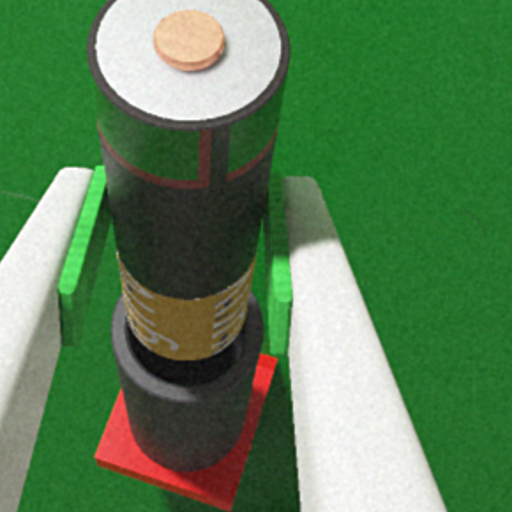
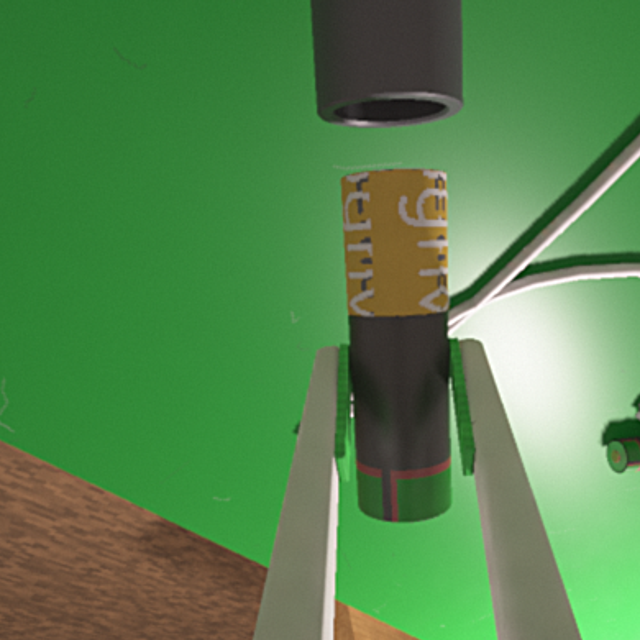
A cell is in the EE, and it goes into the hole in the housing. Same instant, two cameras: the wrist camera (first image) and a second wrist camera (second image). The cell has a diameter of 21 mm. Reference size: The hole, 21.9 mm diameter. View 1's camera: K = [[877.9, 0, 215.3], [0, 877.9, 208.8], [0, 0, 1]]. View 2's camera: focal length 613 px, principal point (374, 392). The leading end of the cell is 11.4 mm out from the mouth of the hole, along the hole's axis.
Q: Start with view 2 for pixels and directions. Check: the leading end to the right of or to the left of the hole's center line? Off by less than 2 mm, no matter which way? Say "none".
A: none

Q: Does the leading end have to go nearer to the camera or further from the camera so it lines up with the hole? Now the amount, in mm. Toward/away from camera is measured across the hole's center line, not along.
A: 0.0 mm
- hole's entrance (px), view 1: (187, 326)
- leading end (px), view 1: (186, 303)
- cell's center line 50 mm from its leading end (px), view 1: (187, 148)
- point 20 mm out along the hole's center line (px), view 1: (188, 283)
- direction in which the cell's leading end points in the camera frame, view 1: [-0.03, 0.47, 0.88]
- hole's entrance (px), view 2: (389, 113)
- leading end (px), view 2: (393, 175)
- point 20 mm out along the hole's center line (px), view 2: (393, 220)
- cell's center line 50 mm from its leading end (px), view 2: (401, 417)
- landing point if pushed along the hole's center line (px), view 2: (391, 113)
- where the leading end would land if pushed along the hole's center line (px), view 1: (186, 326)
